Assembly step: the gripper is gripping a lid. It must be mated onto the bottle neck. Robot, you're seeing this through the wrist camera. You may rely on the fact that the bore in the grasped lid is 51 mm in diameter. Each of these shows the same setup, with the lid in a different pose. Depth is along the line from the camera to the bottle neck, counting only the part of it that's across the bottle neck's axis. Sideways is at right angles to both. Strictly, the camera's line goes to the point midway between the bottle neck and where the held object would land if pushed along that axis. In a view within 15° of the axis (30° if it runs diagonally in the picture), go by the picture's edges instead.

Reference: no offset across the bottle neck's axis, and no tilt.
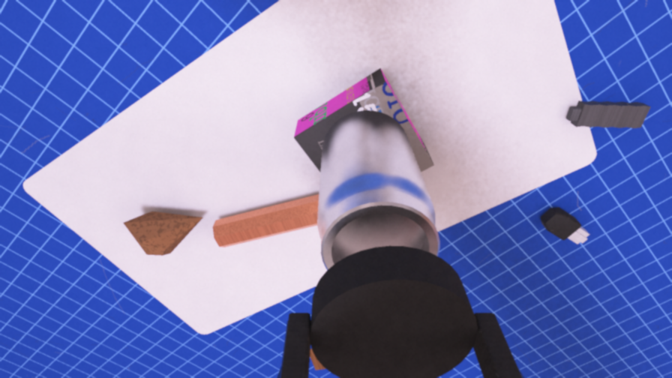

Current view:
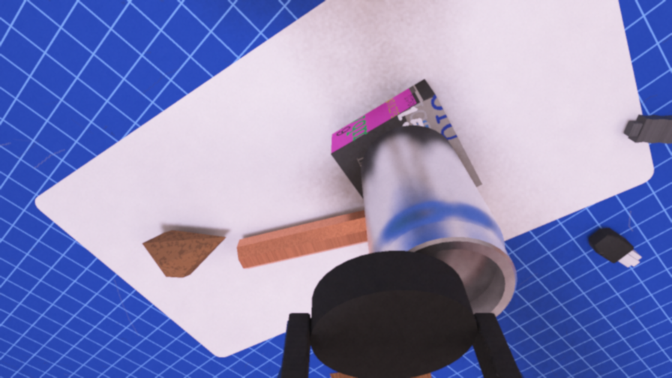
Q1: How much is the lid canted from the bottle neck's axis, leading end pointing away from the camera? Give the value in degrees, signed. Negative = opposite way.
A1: -8
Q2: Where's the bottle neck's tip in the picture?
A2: [447, 292]
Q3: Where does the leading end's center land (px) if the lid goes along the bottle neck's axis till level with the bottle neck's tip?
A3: [386, 292]
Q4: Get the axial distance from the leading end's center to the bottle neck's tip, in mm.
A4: 4.0

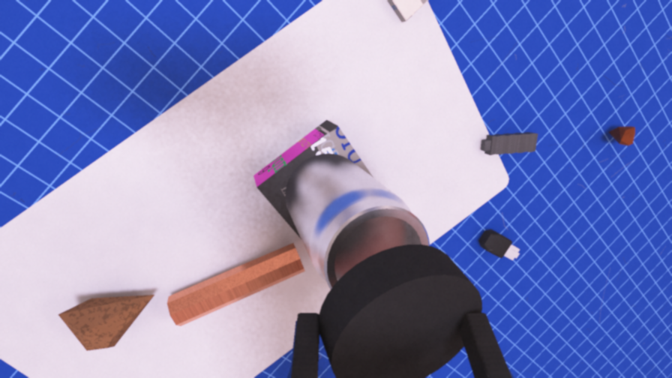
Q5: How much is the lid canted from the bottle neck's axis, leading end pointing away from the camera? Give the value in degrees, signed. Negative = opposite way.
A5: -12
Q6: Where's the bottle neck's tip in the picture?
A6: [379, 260]
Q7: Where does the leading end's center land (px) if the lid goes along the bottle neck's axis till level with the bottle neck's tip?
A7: [361, 263]
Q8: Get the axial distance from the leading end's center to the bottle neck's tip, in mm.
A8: 31.4

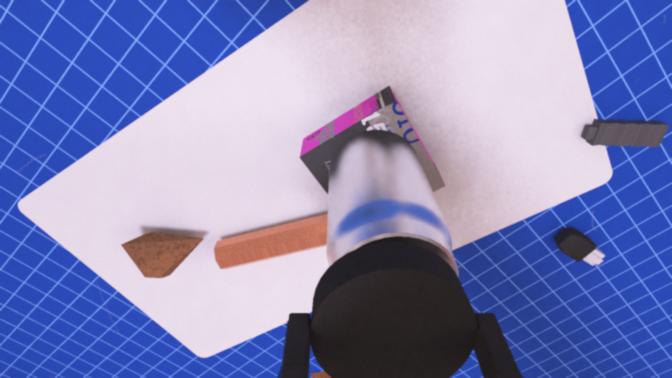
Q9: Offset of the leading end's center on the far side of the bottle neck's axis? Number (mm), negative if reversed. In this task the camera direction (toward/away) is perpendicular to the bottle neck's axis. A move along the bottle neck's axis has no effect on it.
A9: -2.9
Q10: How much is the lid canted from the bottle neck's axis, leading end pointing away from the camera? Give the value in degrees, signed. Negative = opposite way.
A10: 6
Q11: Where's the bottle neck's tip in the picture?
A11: [394, 285]
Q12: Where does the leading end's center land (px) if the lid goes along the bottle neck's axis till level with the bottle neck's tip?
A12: [383, 281]
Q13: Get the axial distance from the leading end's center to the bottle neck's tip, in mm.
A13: 12.4

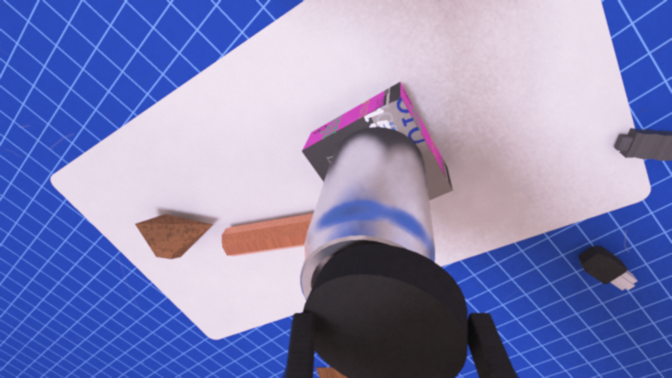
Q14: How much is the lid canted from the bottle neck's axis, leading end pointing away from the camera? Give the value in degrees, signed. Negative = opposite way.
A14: 1
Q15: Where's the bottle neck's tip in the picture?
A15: [364, 290]
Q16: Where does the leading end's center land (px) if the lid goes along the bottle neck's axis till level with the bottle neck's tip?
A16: [388, 292]
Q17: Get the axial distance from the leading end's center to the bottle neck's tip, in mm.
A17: 5.6

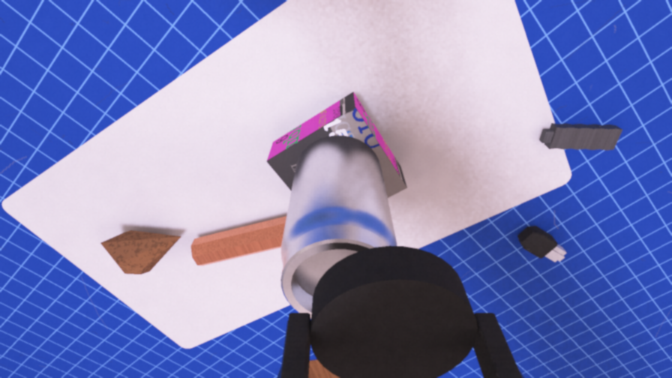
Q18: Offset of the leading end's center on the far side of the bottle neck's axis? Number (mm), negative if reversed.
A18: -11.6
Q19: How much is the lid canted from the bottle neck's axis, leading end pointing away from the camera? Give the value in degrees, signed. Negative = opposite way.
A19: 0
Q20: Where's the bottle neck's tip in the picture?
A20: [339, 286]
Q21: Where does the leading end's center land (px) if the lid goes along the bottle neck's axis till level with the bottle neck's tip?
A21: [381, 263]
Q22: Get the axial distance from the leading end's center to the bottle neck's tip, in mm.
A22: 20.8

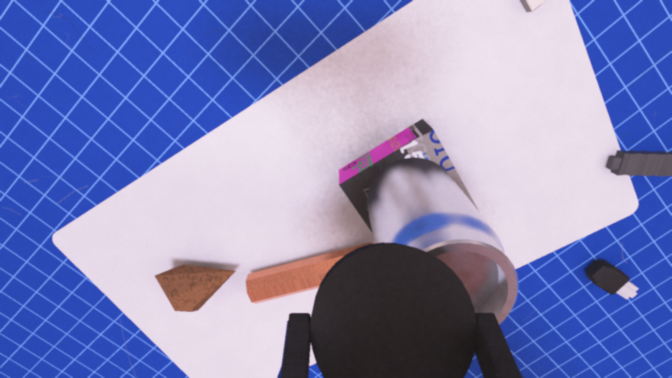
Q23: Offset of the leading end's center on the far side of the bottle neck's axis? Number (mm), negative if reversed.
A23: -9.5
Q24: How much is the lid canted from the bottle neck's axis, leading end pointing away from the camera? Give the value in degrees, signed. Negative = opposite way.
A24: 26
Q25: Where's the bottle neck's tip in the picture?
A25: [455, 296]
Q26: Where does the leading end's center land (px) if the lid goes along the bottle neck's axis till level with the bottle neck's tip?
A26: [382, 295]
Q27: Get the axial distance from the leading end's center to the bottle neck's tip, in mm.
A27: 12.4

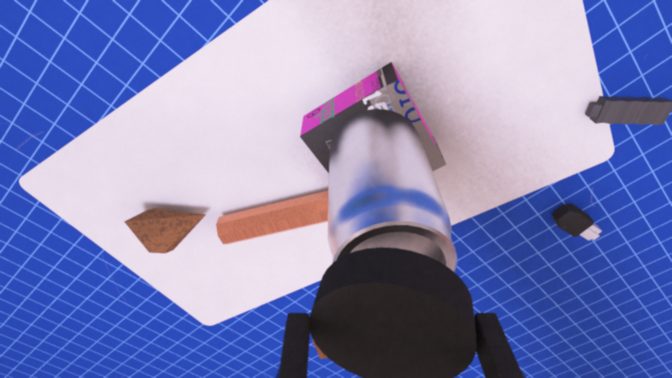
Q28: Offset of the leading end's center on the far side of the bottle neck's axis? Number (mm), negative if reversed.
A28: -3.4
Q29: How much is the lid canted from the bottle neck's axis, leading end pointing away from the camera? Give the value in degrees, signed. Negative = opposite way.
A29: 2
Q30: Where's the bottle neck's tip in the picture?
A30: [394, 270]
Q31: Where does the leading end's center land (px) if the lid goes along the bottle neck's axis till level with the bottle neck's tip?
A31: [387, 265]
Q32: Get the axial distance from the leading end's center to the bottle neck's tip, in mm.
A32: 18.1
